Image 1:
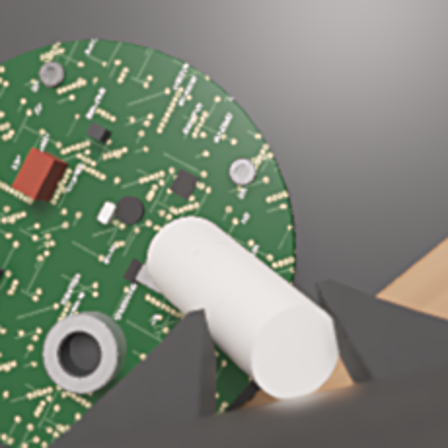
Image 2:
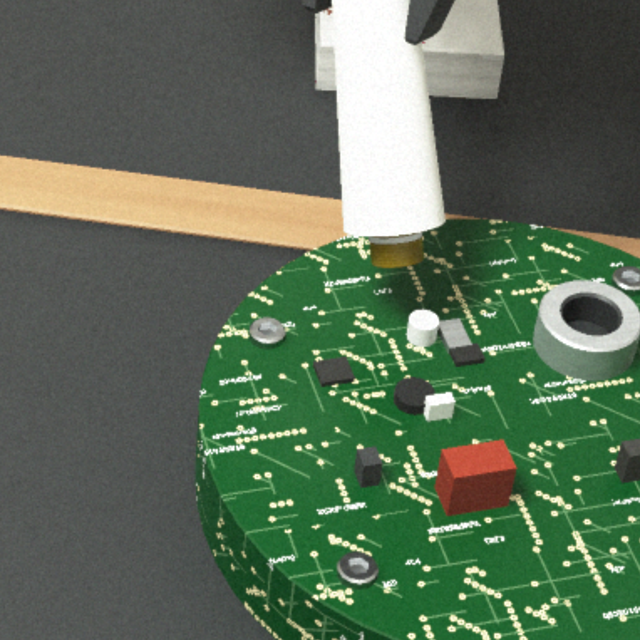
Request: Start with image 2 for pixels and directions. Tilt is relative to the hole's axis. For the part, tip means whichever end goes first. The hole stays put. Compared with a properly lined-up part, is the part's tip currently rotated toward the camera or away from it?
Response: The tip is rotated 28° toward the camera.
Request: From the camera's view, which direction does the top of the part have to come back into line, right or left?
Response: Right
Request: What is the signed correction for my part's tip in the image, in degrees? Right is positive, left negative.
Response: -15°
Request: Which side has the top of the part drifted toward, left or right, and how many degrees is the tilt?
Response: Left, 15°
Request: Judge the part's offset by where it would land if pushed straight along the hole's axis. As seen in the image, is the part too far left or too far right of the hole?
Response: Too far left
